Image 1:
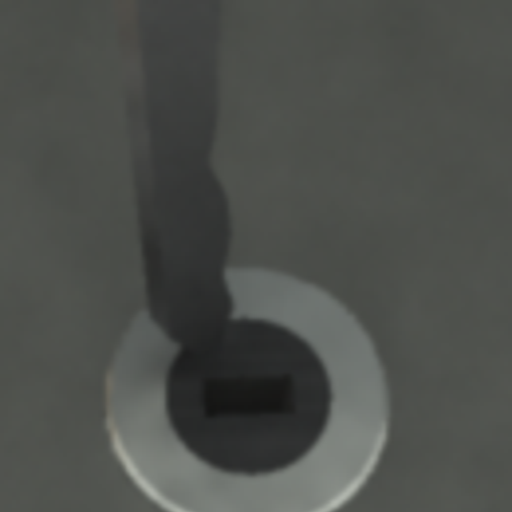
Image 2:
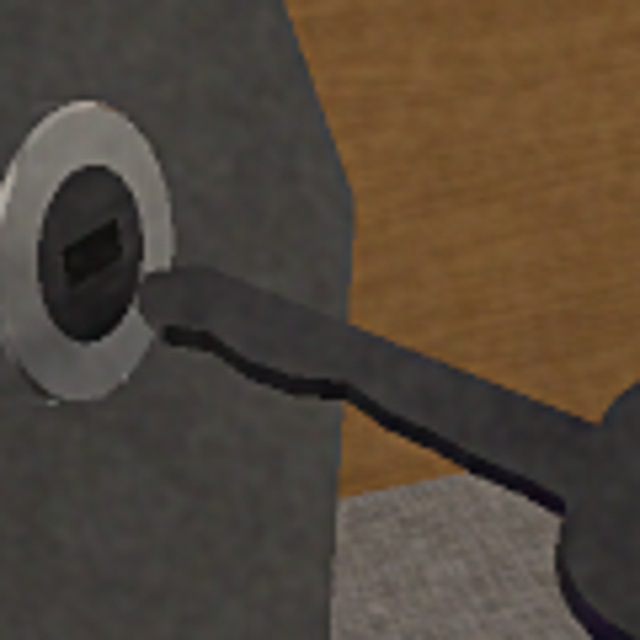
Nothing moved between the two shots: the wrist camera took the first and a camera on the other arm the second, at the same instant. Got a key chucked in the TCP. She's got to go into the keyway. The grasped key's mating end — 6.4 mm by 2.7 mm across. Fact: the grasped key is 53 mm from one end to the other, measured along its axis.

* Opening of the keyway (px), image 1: (248,396)
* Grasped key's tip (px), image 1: (199,338)
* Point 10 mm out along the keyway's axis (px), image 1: (259,341)
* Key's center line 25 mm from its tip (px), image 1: (176,49)
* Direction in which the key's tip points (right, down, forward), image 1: [0.06, 0.56, 0.83]
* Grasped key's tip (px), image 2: (142,292)
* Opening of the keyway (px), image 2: (92,253)
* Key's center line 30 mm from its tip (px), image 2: (533,454)
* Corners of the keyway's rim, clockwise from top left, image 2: (60,250), (116,217), (122,256), (68,291)
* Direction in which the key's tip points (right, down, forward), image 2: [-0.91, -0.34, 0.24]
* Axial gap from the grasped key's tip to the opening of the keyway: 1.2 mm
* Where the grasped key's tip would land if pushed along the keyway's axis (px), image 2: (129,291)
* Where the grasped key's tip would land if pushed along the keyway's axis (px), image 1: (198,345)
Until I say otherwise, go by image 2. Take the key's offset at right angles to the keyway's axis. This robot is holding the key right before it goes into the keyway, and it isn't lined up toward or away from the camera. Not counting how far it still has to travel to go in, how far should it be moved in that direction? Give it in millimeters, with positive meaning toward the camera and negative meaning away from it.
+4.8 mm
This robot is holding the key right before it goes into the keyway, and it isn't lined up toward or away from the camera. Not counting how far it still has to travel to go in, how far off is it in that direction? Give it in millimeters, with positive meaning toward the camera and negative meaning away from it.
-4.8 mm
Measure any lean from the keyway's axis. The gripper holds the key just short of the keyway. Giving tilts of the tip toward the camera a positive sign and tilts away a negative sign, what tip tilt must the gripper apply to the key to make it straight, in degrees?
-13°
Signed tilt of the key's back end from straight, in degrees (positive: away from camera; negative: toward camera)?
+13°
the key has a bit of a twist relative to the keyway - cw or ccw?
ccw
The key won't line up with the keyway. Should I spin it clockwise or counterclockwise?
Spin it 30° clockwise.
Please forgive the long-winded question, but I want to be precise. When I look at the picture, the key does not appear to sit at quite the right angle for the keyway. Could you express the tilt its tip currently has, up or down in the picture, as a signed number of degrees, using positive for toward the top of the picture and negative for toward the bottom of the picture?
+18°
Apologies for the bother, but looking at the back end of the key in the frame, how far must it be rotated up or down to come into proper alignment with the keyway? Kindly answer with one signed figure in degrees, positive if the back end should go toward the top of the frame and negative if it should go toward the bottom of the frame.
+18°
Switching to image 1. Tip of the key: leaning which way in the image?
Right
